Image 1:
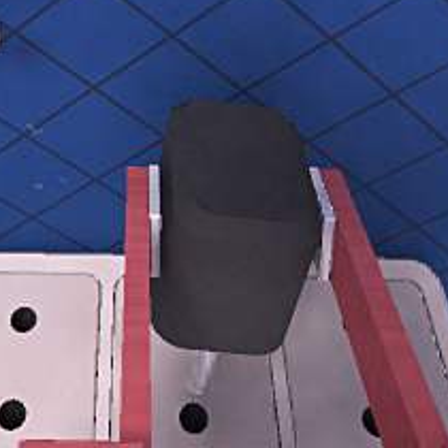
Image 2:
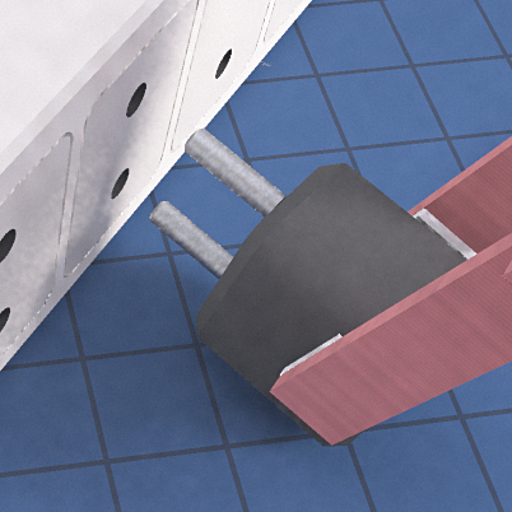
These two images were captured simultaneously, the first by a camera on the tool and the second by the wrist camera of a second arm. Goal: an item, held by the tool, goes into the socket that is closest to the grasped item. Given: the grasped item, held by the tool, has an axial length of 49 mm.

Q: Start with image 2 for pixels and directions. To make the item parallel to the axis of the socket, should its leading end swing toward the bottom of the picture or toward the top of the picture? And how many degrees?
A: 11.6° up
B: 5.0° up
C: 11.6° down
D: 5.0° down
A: C

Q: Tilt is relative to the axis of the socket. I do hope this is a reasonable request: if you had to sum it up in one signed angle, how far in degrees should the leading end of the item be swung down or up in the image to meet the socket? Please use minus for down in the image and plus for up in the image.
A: -11.6°

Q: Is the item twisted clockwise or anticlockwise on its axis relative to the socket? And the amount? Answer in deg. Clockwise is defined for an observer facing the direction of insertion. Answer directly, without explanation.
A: 0.0°
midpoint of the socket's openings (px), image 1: [191, 368]
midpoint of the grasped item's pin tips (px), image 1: [193, 339]
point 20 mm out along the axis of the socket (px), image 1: [196, 318]
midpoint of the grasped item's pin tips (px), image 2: [173, 175]
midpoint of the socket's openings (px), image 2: [127, 143]
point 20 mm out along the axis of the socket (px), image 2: [235, 199]
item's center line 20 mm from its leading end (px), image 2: [268, 254]
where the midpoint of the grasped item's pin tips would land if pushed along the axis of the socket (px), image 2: [126, 150]
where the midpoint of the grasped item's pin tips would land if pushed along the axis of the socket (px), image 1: [191, 360]

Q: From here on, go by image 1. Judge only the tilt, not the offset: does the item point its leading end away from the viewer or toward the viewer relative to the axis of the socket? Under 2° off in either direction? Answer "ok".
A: toward
